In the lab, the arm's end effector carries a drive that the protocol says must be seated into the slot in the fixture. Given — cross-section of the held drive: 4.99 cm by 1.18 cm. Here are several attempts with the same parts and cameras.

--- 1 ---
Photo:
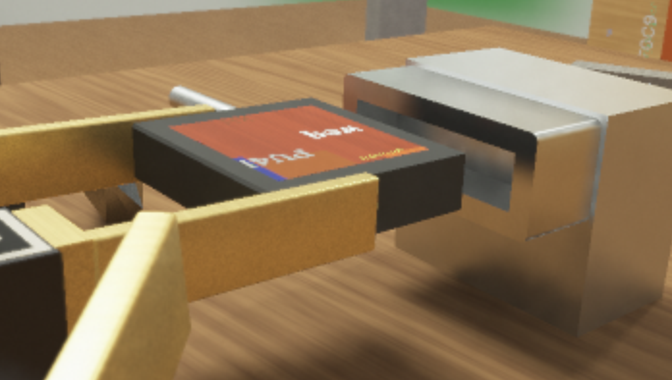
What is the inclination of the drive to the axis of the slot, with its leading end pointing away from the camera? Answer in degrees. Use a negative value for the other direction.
0
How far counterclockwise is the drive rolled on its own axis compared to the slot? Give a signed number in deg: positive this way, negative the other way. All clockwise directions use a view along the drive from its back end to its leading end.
0
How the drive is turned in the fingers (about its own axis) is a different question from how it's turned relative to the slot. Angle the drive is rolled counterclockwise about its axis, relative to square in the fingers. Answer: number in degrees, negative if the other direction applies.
0
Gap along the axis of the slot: 13.8 mm

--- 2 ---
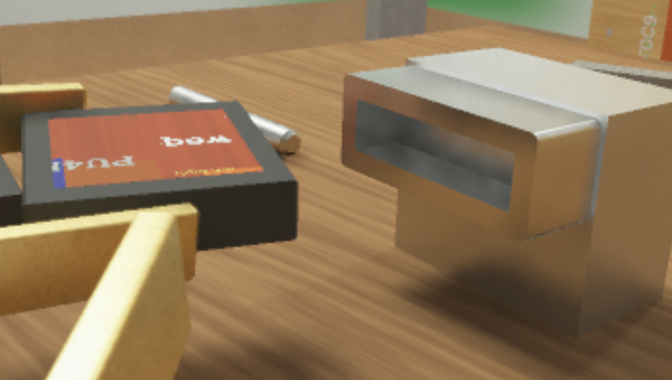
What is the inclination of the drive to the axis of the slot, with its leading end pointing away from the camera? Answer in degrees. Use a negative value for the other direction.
-20
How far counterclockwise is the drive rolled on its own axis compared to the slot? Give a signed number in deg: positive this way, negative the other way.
-2
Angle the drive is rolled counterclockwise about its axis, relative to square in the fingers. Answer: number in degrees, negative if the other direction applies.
+7
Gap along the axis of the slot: 38.6 mm

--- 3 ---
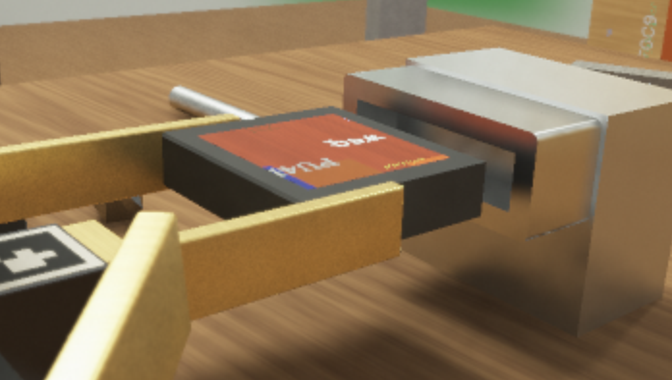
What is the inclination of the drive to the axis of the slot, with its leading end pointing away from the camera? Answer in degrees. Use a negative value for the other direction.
0
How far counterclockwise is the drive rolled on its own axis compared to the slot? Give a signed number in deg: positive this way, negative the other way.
0
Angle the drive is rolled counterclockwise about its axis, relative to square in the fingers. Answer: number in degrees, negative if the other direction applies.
0
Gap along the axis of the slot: 7.3 mm

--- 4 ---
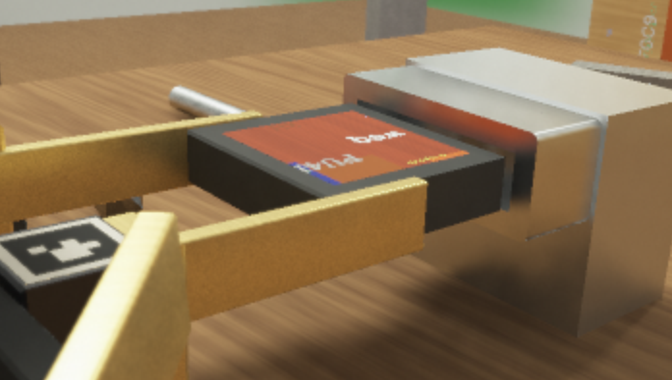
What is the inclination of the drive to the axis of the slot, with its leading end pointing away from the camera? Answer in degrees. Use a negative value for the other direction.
0
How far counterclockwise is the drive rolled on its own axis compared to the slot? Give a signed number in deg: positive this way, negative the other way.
0
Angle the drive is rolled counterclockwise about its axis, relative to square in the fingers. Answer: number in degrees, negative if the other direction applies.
0
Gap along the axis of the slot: 1.7 mm

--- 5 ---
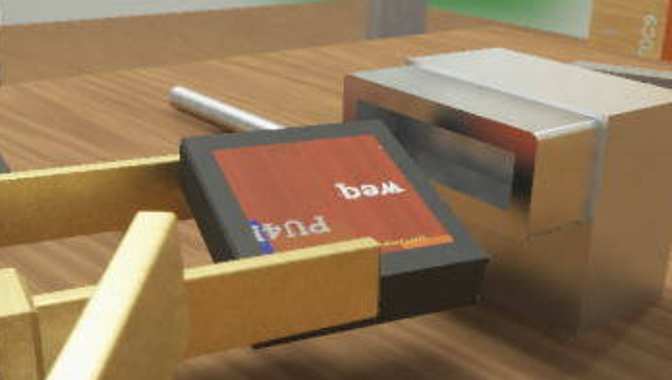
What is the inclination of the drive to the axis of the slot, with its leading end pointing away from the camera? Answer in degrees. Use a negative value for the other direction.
-14
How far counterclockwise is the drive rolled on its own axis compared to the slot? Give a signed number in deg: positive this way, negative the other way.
-15
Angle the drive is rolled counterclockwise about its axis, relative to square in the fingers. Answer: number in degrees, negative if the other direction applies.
-15
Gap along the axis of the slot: 13.7 mm

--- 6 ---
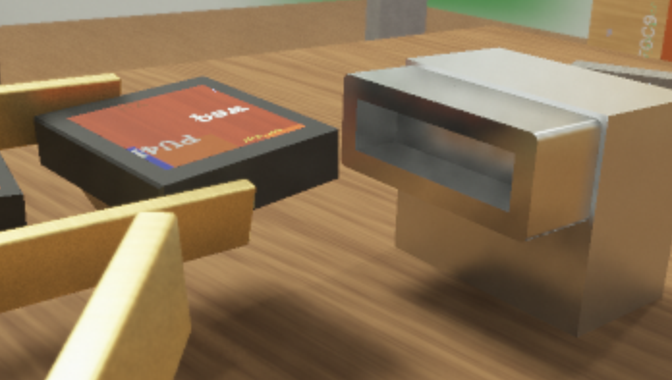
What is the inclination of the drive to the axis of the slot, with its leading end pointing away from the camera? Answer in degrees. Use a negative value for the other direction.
+3
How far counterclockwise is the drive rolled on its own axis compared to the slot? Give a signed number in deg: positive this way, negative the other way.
-2
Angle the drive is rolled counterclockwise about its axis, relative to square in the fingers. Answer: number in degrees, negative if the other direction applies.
+8
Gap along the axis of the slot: 19.7 mm

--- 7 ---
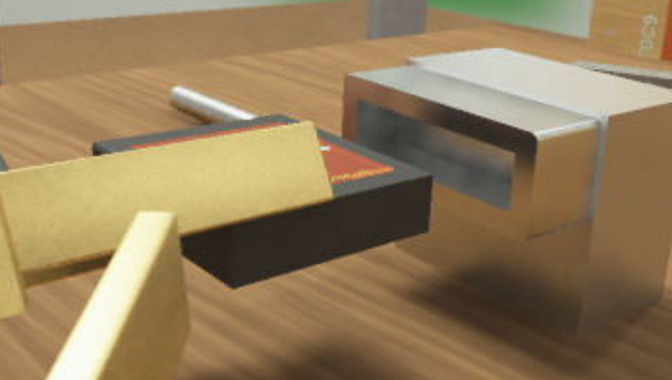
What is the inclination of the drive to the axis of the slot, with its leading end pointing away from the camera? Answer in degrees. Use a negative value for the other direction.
0
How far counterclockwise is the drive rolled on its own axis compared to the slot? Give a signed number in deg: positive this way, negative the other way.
0
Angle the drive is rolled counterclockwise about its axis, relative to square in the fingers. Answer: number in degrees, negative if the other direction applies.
-29
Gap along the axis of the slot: 22.1 mm

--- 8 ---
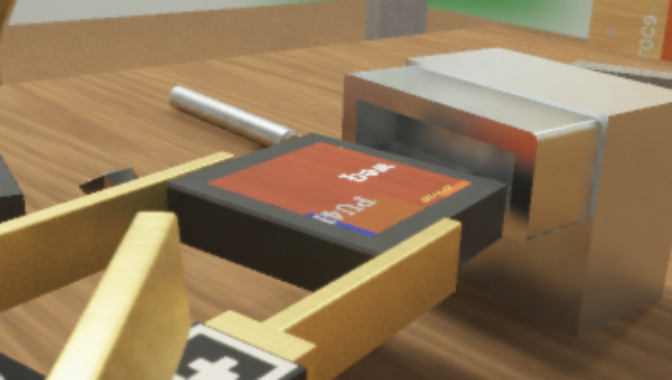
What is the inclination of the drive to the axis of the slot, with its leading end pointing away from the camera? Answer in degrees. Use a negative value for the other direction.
+13
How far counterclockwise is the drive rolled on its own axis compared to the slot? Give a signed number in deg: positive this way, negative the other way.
-1
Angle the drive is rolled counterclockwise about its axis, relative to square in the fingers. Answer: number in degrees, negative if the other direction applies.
0
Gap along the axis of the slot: 10.5 mm
